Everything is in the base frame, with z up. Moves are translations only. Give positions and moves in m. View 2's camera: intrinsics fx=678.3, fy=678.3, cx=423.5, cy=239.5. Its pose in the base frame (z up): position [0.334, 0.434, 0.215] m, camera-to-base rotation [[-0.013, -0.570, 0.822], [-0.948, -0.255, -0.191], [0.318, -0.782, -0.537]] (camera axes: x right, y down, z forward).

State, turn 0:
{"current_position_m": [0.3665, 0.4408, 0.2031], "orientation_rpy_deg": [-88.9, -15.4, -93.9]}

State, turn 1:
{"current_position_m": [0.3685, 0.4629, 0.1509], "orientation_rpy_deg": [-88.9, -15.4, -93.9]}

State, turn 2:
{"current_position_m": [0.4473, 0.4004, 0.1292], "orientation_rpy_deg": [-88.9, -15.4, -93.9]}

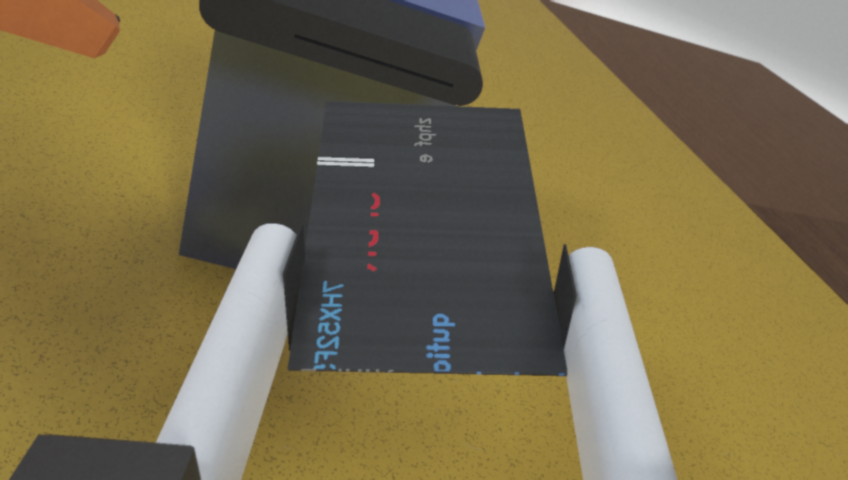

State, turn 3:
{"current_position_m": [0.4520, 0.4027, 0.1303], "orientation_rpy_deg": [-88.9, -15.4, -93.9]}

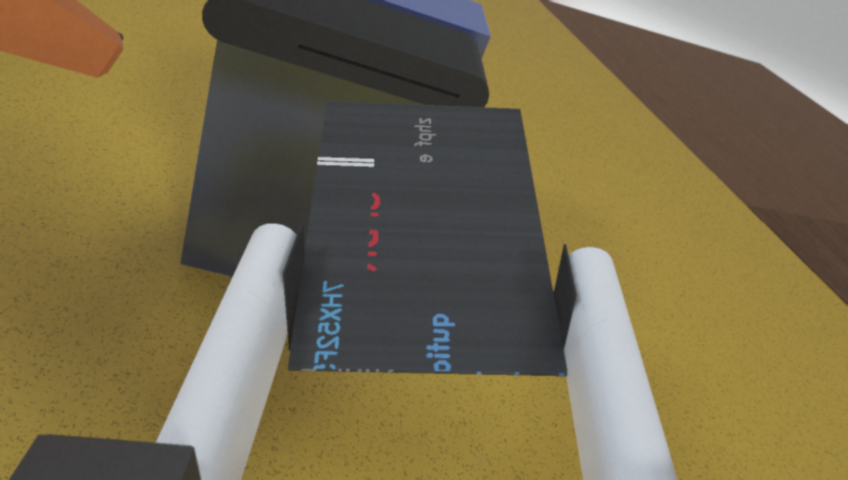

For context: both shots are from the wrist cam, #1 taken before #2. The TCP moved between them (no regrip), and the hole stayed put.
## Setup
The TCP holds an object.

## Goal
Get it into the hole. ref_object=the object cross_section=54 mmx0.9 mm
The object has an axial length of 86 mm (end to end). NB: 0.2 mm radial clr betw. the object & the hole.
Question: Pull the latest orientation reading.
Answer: [-88.9, -15.4, -93.9]
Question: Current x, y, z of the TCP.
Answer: [0.4520, 0.4027, 0.1303]
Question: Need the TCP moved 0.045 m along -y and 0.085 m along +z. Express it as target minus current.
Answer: [0.0000, -0.0450, 0.0850]
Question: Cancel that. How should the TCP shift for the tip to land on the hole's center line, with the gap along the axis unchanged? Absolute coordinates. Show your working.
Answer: Now at [0.4520, 0.4027, 0.1303]
Move by [0.0000, 0.0117, -0.0079]
x: 0.4520 + 0.0000 = 0.4520
y: 0.4027 + 0.0117 = 0.4144
z: 0.1303 - 0.0079 = 0.1224
Answer: [0.4520, 0.4144, 0.1224]
